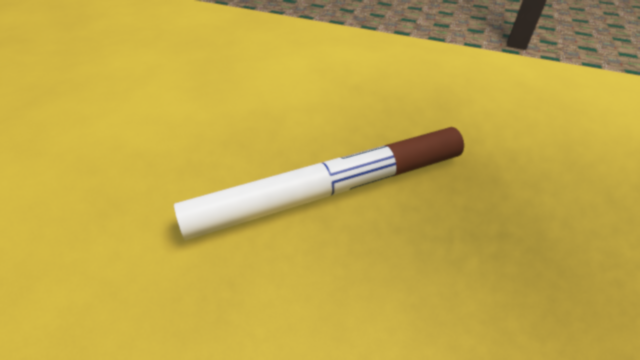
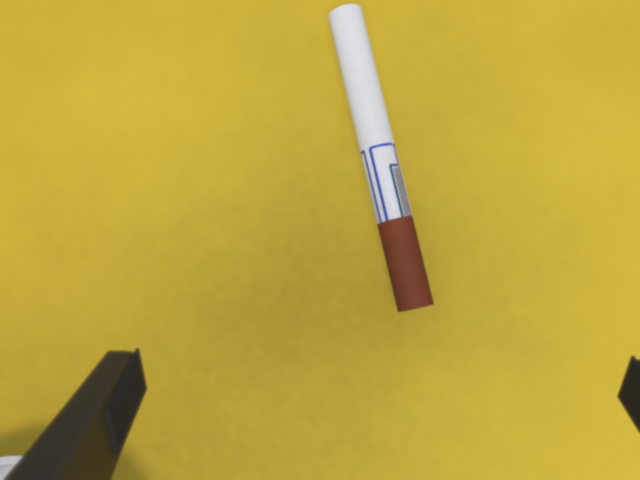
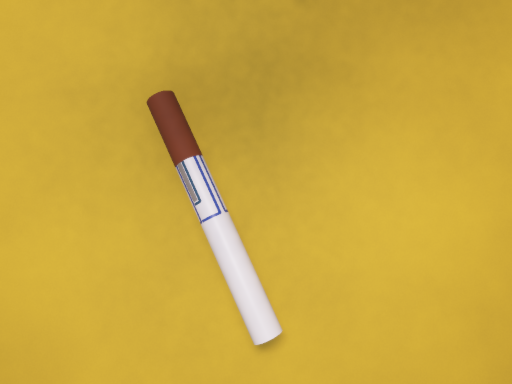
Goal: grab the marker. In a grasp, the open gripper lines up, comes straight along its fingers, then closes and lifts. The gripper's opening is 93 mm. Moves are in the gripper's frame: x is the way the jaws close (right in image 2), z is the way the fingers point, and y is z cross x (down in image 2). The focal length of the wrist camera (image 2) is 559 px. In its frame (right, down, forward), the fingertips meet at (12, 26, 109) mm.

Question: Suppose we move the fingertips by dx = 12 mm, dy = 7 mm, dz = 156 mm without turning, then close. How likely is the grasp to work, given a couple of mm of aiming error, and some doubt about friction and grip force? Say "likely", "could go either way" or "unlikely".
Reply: could go either way
